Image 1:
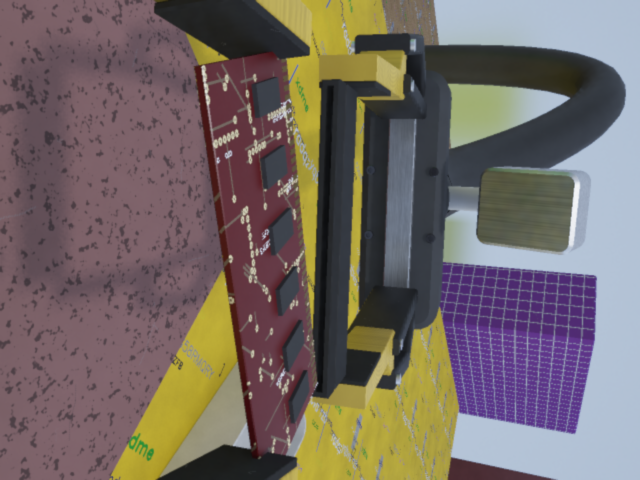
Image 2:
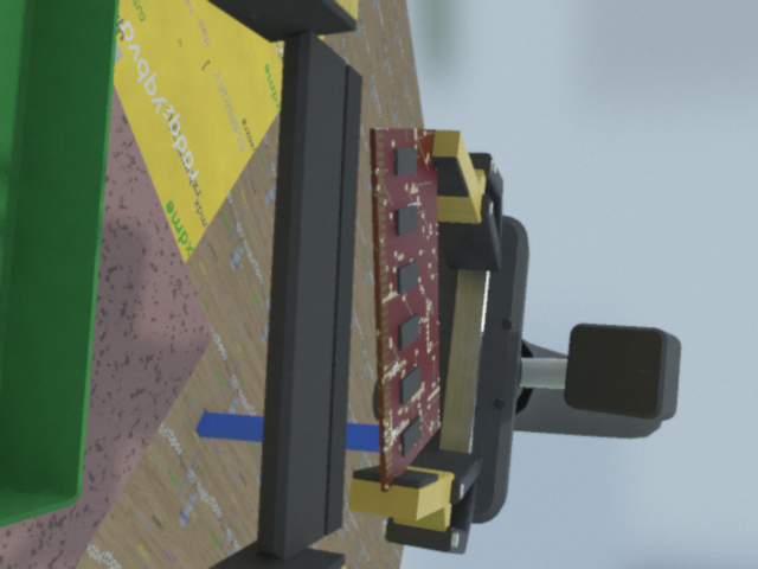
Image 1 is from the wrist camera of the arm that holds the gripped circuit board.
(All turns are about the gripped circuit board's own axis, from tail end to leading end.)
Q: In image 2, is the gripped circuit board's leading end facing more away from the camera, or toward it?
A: Toward
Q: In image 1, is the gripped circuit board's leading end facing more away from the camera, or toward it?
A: Away
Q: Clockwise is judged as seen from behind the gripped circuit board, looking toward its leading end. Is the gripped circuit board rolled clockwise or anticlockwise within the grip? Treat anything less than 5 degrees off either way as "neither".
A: neither
